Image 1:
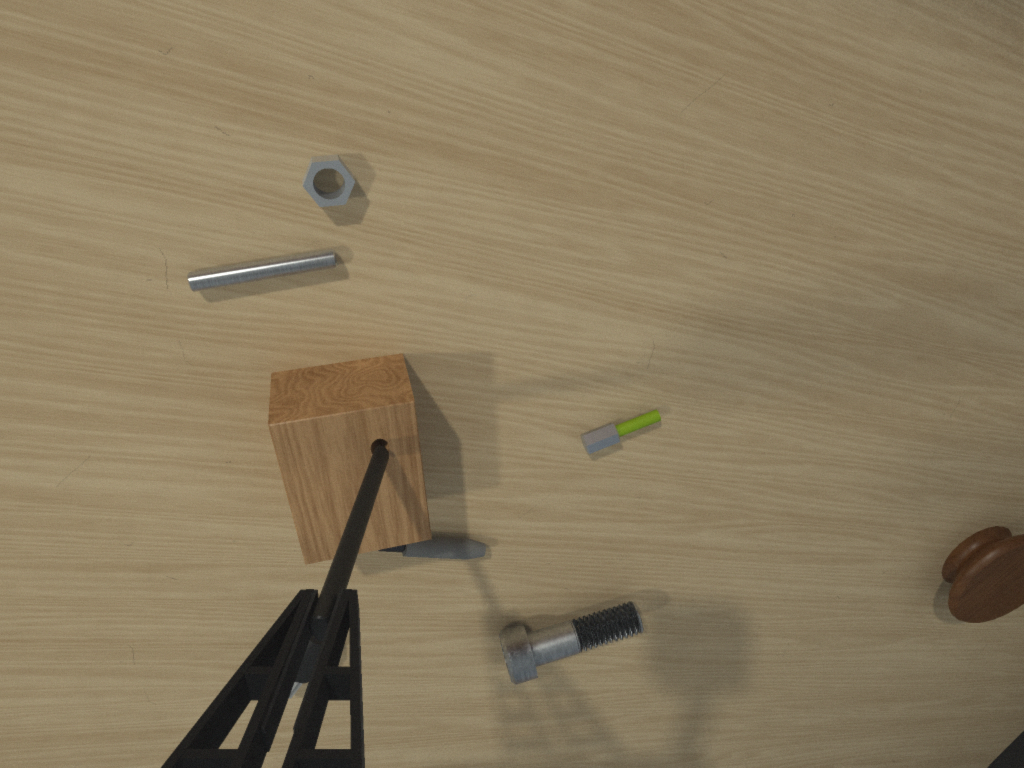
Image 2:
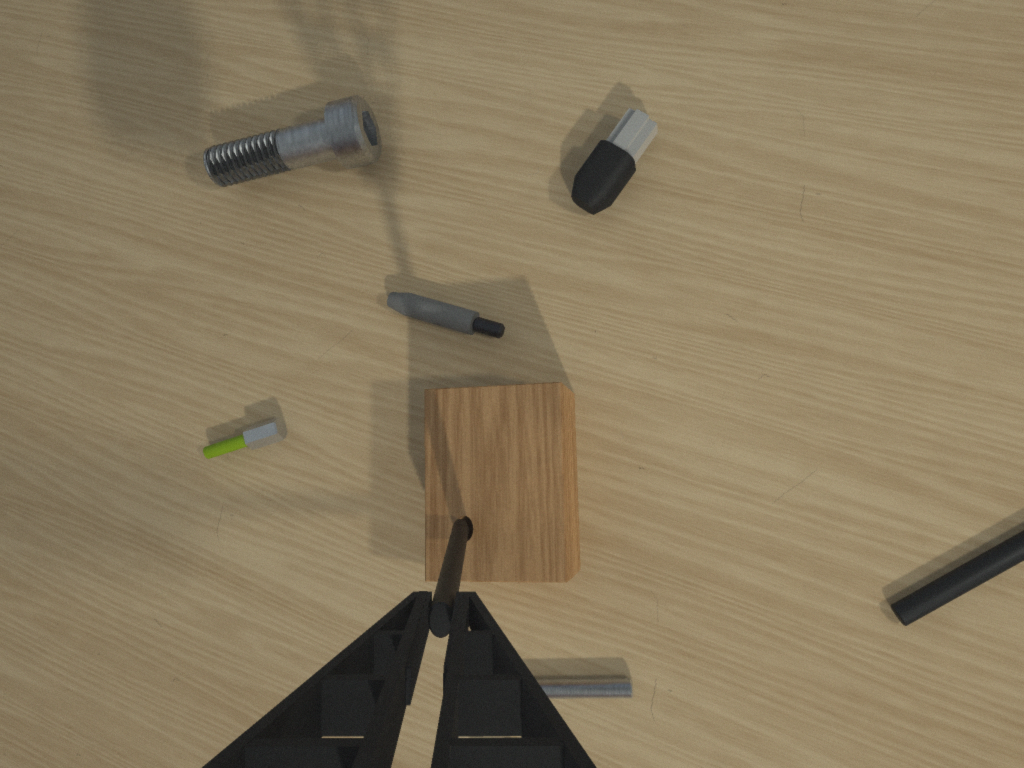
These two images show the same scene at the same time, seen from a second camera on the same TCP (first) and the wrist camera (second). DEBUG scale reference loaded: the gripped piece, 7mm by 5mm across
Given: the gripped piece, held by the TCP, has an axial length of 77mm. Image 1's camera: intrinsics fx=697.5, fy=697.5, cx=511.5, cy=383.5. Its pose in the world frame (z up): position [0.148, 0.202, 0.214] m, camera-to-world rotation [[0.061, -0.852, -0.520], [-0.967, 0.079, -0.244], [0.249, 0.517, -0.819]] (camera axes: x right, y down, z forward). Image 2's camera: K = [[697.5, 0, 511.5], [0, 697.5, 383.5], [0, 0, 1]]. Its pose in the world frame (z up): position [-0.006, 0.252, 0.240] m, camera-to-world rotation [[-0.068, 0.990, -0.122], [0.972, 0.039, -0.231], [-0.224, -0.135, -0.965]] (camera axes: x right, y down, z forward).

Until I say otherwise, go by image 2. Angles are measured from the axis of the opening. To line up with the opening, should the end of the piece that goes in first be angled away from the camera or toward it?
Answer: toward
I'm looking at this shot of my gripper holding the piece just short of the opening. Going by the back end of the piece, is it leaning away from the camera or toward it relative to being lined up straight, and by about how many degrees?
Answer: Toward the camera, 12°
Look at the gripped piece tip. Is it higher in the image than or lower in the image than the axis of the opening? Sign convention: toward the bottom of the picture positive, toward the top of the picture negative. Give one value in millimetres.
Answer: +0.2
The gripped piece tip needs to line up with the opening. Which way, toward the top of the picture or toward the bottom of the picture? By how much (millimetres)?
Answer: 0.2 mm up
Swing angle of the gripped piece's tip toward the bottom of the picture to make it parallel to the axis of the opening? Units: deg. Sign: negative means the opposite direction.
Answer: +12
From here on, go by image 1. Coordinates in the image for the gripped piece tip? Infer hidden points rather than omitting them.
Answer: [381, 454]
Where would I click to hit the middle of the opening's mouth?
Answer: [380, 448]
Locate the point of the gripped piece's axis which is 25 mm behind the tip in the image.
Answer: [366, 498]
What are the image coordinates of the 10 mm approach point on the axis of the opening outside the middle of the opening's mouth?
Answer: [383, 468]
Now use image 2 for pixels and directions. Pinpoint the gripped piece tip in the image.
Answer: [460, 530]
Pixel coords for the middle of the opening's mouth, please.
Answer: [463, 528]
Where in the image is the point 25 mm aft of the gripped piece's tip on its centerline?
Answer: [455, 551]
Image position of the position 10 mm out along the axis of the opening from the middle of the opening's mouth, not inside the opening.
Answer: [454, 531]
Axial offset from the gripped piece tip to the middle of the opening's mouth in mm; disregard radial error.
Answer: 3.3 mm
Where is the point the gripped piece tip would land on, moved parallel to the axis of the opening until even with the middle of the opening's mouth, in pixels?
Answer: [463, 529]
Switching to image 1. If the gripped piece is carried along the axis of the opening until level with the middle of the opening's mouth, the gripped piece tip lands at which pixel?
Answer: [380, 448]
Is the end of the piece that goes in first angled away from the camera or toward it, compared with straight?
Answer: away
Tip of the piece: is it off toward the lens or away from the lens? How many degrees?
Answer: Away from the lens, 9°
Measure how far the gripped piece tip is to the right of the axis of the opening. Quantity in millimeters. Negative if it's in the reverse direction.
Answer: +0.1
